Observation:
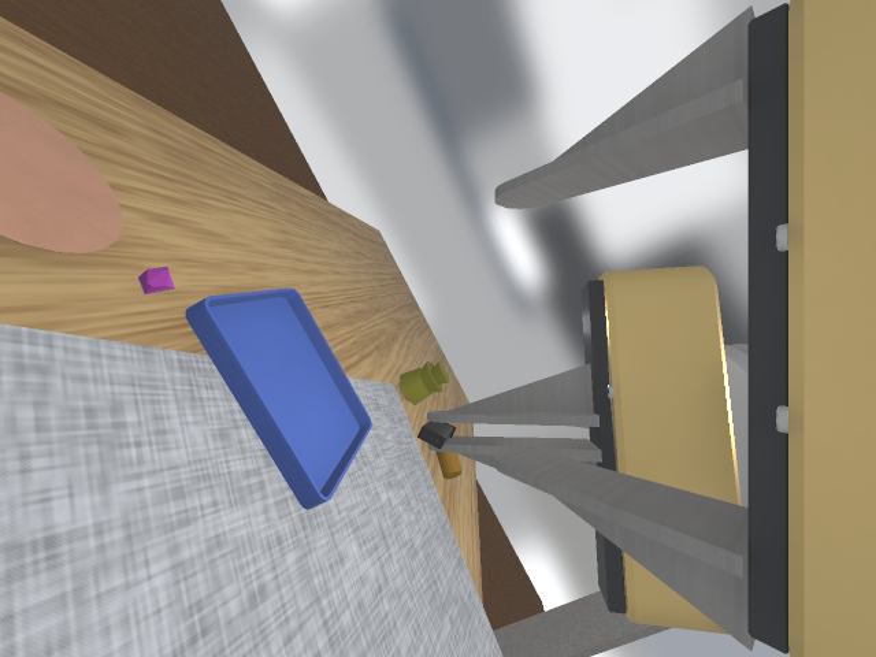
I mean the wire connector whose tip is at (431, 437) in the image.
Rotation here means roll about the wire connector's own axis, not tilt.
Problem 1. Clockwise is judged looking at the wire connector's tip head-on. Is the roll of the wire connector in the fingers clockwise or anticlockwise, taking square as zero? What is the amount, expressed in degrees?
clockwise, 25.6 deg

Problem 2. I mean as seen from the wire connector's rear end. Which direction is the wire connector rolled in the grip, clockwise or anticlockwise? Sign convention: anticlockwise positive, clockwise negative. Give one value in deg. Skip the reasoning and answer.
25.6

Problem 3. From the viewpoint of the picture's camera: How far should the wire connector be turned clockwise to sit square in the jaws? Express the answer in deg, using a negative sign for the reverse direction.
-25.6

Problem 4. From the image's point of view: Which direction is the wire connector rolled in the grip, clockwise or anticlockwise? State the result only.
clockwise
